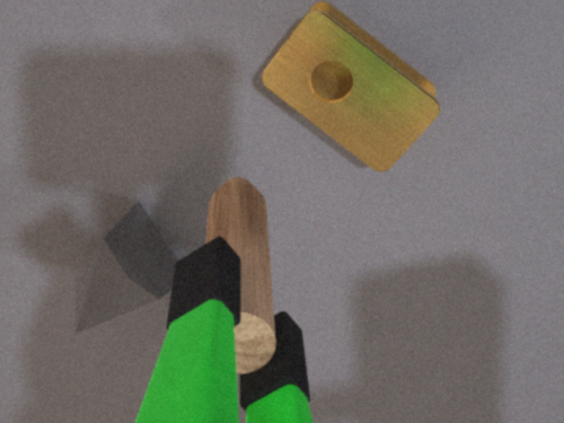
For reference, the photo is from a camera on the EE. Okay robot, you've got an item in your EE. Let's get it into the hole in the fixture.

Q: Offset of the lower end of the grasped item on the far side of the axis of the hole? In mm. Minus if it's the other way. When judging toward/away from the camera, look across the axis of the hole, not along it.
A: +16.3
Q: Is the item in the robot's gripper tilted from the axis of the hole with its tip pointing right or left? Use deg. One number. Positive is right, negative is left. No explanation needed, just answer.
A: -12
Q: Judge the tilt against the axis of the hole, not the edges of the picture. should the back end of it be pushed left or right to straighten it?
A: left
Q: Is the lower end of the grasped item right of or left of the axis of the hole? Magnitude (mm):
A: 13.1 mm left
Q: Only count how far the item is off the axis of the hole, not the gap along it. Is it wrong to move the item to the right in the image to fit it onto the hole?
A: No
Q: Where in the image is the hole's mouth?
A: [331, 81]
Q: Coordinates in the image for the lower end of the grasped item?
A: [237, 192]
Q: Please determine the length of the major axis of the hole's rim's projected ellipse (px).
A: 43
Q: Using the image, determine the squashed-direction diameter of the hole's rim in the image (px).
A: 42
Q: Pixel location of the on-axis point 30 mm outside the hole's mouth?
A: [324, 106]
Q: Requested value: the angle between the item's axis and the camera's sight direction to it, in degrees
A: 28
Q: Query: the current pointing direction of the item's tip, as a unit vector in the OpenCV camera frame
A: [0.00, -0.42, 0.91]
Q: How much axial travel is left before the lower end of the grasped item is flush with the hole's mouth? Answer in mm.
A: Unclear when looking along the axis: roughly 59 to 84 mm. A side view would help.
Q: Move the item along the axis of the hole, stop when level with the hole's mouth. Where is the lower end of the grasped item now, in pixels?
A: [278, 110]
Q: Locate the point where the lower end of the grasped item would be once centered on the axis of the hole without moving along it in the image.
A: [309, 156]
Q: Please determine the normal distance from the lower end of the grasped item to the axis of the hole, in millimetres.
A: 20.9
